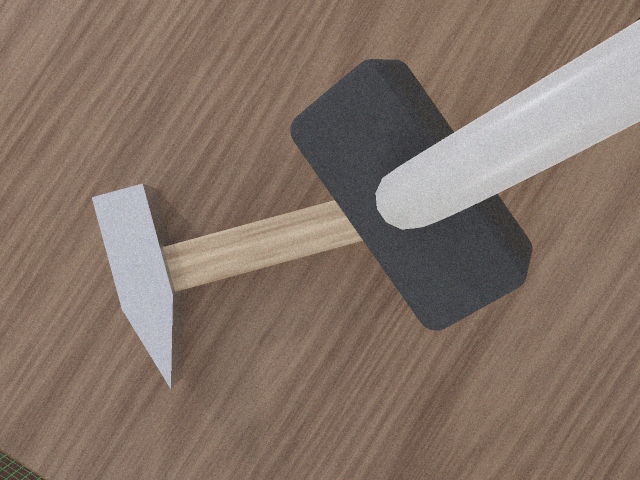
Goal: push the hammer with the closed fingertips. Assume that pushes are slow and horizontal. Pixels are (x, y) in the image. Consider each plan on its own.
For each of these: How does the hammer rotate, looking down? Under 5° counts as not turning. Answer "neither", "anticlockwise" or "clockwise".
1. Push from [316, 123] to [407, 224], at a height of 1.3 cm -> clockwise
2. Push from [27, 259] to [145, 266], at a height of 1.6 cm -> neither
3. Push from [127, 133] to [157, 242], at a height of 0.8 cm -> neither
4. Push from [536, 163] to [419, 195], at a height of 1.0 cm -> neither
